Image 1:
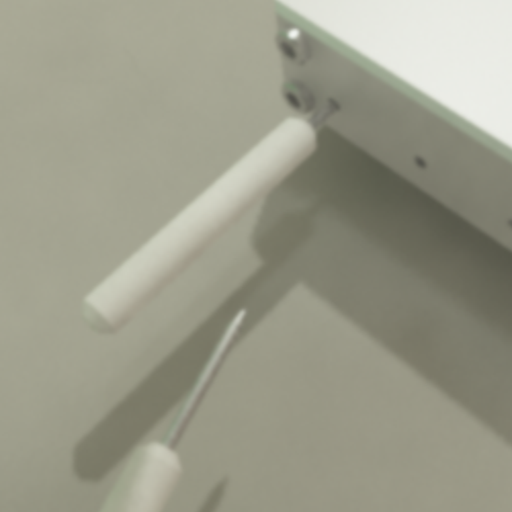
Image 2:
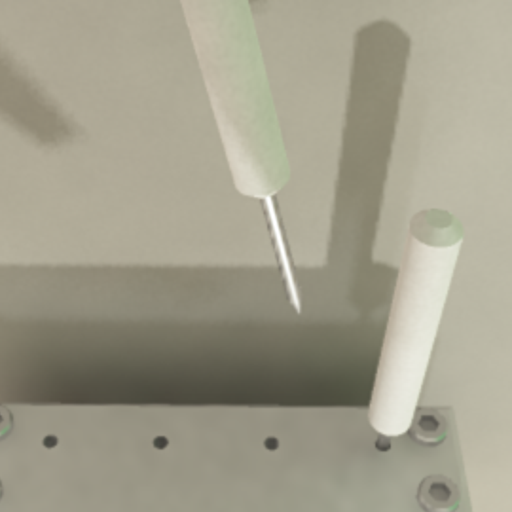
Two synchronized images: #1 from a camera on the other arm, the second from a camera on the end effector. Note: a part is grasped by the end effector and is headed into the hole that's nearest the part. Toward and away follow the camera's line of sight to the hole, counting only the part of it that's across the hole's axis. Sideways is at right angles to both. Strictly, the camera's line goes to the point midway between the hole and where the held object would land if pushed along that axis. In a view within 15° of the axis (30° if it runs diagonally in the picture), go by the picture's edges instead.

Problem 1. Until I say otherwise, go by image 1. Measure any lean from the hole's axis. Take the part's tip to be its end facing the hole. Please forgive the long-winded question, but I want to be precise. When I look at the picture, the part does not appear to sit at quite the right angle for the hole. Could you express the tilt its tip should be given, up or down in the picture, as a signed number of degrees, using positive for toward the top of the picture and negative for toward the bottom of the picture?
-15.7°

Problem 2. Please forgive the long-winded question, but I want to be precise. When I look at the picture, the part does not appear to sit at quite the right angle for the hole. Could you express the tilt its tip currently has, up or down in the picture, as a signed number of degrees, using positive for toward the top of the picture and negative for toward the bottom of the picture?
+15.7°

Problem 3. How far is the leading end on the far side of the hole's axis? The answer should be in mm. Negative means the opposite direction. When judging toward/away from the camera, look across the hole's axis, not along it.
-2

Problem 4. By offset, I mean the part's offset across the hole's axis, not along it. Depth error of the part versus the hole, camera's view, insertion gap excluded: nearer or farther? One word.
nearer

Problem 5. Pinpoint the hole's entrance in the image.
[420, 162]

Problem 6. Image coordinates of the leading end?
[244, 309]

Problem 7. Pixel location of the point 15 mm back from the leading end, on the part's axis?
[191, 404]

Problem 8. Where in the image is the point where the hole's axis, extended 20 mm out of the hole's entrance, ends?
[337, 244]

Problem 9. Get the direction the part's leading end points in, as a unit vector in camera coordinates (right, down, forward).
[0.45, -0.81, 0.38]

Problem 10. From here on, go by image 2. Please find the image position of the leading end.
[299, 313]

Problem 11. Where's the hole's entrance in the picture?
[271, 443]

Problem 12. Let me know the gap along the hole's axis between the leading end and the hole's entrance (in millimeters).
38 mm

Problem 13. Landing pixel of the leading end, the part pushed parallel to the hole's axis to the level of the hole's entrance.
[283, 458]

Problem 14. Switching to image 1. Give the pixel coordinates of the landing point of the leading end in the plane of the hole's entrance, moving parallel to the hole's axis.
[411, 145]
